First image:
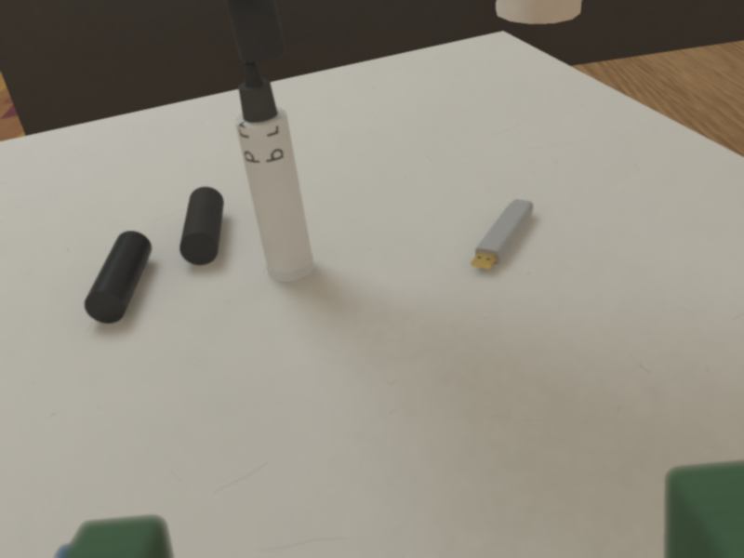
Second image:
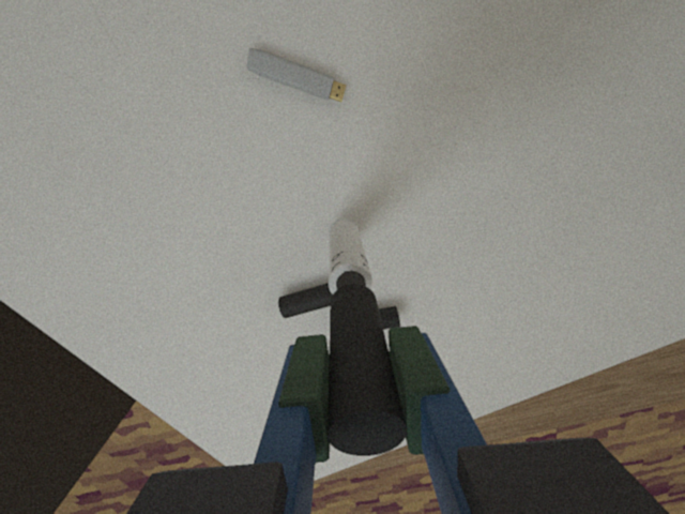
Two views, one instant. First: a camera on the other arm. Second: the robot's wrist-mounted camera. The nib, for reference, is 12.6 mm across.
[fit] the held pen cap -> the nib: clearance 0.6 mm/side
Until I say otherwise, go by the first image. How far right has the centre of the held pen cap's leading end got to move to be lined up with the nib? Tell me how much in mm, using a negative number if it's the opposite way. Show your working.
Leading end at (263, 54), nib at (249, 63)
Gap along the axis ≈ 2.5 mm
Pushed straight on, it lands at (264, 61)
Its miss has a component of 14.9 px right
Scale that way ≈ 2.92 px/mm
Offset = 14.9 / 2.92 = 5.1 mm
So: -5.1

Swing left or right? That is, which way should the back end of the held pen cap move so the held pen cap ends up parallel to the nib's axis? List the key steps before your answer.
Leading end at (263, 54)
10 mm back along its center line: (256, 25)
If it were straight, that would be at (257, 25)
The difference has a component of 1.7 px left
At about 3.0 px/mm, that's 1.7 / 3.0 = 0.6 mm
Its back end leans asin(0.6 / 10) = 3° that way, so its leading end points right
So: right
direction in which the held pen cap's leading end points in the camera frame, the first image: [0.17, 0.83, 0.54]
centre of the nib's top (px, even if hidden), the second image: (354, 311)
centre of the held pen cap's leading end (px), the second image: (353, 302)
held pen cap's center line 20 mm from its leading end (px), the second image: (358, 348)
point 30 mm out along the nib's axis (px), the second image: (363, 381)
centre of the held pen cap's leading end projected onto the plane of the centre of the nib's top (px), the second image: (352, 298)
